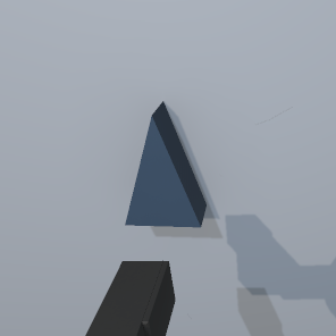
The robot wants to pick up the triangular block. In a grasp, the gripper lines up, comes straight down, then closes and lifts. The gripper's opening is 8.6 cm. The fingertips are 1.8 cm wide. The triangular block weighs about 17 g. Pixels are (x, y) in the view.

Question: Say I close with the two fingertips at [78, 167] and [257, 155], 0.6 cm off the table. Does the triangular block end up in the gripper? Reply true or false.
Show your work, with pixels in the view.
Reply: Way in: clear.
The fingers overlap it by 1.3 cm from their tips.
Width at the pads: 2.3 cm
Once gripped, the pads press on it about 20° from head-on.
Weight: about 17 g
Center of mass: [164, 182], 0.9 cm horizontally from the middle of where it's gripped
The pads can hold that.
Answer: true
